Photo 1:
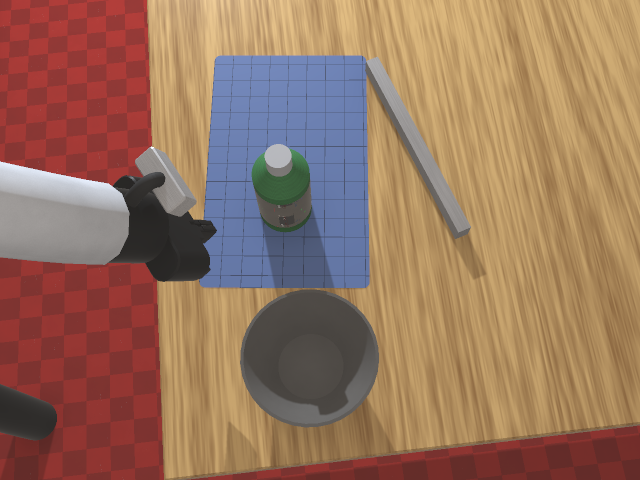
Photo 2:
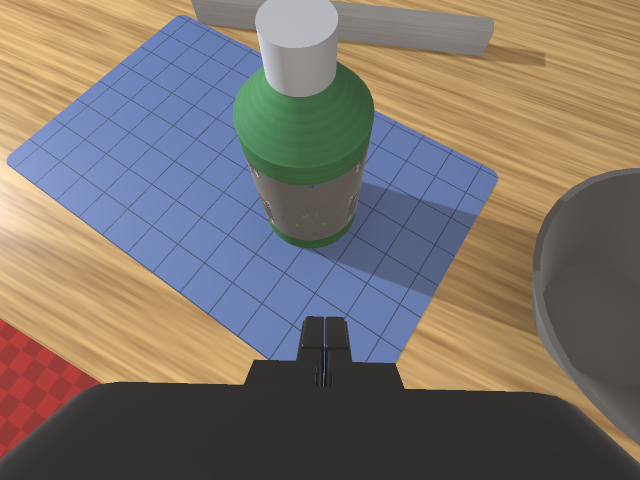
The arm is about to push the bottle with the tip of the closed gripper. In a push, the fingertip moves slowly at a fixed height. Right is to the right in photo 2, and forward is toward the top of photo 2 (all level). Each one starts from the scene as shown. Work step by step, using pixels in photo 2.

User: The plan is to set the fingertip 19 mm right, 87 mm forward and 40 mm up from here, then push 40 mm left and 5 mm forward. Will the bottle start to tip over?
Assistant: Center of mass: (307, 160)
Path: (375, 82) to (265, 73)
The push is 123 mm up, and the edge of the base is 32 mm past the center of mass.
Tipping takes table friction over about 0.3, and most tables have more.
Answer: Yes

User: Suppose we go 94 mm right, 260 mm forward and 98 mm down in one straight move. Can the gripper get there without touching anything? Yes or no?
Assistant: Path of the gripper's tip: (324, 345) to (424, 61)
Height above the table: 83 mm to -15 mm
After 93 mm, a finger hits the bottle at (346, 167).
Answer: No

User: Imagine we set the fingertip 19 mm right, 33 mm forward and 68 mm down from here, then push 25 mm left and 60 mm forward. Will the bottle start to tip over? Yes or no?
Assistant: Center of mass: (307, 160)
Path: (356, 296) to (314, 207)
The push is 15 mm up, and the edge of the base is 32 mm past the center of mass.
Tipping takes table friction over about 2.1, and most tables have less.
Answer: No

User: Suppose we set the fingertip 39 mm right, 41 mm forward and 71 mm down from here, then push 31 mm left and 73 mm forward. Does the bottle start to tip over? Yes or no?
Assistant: Center of mass: (307, 160)
Path: (387, 285) to (334, 182)
The push is 12 mm up, and the edge of the base is 32 mm past the center of mass.
Tipping takes table friction over about 2.7, and most tables have less.
Answer: No

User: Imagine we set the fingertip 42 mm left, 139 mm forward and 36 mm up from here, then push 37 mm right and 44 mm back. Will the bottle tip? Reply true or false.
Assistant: Center of mass: (307, 160)
Path: (226, 1) to (311, 76)
The push is 118 mm up, and the edge of the base is 32 mm past the center of mass.
Tipping takes table friction over about 0.3, and most tables have more.
Answer: true
